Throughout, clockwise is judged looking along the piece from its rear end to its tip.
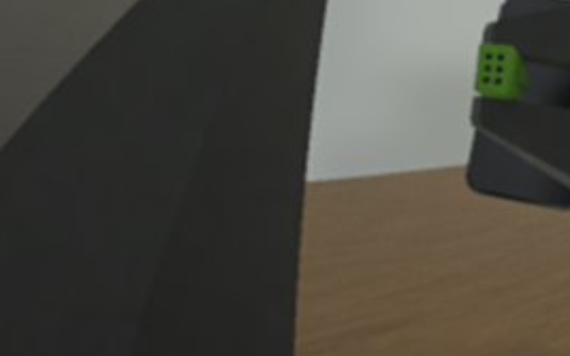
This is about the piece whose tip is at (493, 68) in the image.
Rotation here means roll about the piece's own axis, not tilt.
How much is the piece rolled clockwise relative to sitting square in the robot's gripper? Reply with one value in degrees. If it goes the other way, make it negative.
2
